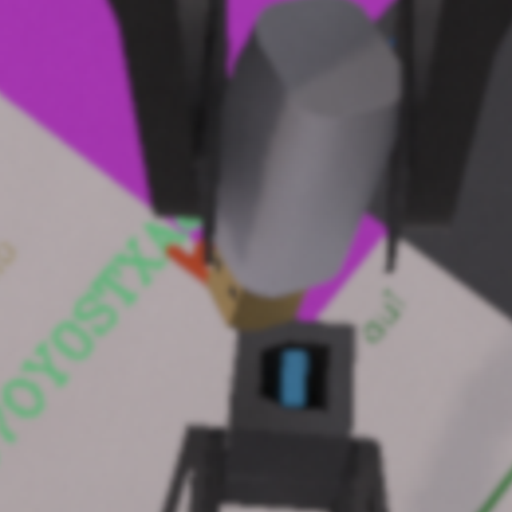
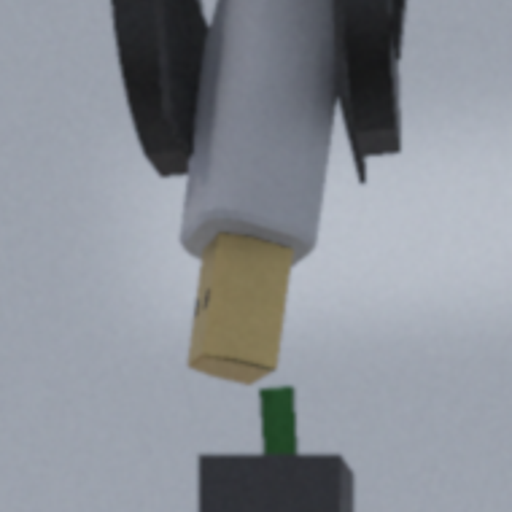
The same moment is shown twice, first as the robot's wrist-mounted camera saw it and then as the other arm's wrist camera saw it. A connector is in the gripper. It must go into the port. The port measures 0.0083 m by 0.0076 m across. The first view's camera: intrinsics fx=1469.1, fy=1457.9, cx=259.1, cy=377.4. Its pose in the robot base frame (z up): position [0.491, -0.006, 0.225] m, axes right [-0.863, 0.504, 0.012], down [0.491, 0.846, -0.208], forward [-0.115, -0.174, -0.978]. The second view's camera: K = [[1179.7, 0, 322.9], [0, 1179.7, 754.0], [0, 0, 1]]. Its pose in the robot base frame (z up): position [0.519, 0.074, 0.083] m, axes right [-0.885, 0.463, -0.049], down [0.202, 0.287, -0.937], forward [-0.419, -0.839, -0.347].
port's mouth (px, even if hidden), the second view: (280, 464)
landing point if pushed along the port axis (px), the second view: (228, 469)
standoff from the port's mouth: 10 mm
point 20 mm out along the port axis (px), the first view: (312, 283)
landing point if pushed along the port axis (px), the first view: (242, 341)
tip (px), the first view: (247, 298)
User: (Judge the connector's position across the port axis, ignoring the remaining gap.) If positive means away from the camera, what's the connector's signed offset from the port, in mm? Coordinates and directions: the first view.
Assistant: +3 mm
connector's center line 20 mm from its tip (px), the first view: (286, 183)
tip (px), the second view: (229, 371)
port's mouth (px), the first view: (294, 374)
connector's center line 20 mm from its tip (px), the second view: (257, 166)
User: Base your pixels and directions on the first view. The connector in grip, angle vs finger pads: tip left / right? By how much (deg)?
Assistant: 11° left
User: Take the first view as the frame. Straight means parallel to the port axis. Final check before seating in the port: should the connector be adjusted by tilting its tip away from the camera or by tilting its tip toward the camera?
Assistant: It should be adjusted by tilting its tip 4° away from the camera.
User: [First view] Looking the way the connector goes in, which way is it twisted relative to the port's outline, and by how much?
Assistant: Counterclockwise, 28°
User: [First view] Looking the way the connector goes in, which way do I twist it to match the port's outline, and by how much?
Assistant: Clockwise, 28°
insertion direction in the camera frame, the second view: [-0.02, 0.99, 0.11]
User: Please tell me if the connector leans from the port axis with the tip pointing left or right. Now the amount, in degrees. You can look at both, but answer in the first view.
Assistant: 6° left
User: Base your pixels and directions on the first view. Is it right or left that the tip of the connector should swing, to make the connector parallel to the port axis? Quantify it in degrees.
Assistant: 6° right
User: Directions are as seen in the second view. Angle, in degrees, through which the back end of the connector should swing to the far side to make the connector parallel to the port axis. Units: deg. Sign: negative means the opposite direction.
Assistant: -3
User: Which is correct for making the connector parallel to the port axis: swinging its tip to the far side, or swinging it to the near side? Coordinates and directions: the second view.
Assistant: far side
